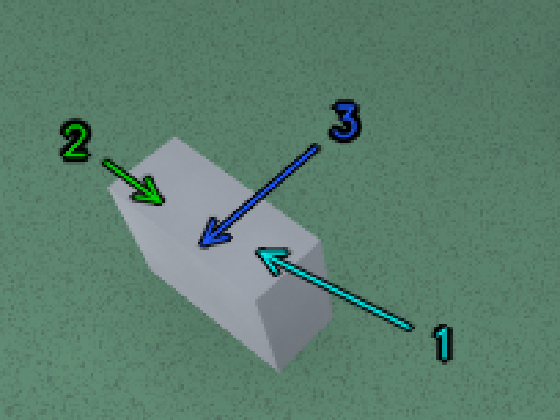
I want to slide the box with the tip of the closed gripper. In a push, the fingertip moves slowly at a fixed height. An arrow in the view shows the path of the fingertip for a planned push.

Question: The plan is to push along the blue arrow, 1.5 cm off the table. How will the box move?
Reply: It slides, and turns counterclockwise by about 45° (seen from above).
